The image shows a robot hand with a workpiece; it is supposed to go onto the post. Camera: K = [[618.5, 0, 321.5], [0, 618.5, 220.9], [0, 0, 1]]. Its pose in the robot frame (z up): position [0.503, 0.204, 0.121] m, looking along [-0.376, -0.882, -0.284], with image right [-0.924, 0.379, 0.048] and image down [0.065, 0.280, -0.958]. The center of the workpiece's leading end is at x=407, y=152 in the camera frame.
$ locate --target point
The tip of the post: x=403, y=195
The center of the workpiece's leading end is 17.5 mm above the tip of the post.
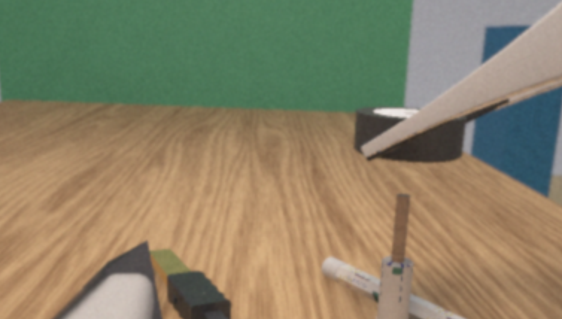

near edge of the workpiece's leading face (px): x=406, y=162
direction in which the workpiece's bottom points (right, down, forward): [-0.05, 0.96, 0.28]
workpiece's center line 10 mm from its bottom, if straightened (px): x=409, y=127
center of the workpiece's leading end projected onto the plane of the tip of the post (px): x=403, y=195
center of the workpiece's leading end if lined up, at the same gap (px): x=407, y=152

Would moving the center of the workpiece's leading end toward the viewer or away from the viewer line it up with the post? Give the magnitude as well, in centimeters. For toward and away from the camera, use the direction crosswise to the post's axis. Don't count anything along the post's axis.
Unclear from this view: somewhere between 0.9 cm toward and 0.2 cm away. A closer look or another angle would help.

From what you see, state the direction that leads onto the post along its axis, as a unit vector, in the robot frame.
[0.00, 0.00, -1.00]

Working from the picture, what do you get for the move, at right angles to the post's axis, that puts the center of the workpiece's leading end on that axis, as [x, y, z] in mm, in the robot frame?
[0.0, 0.0, 0.0]
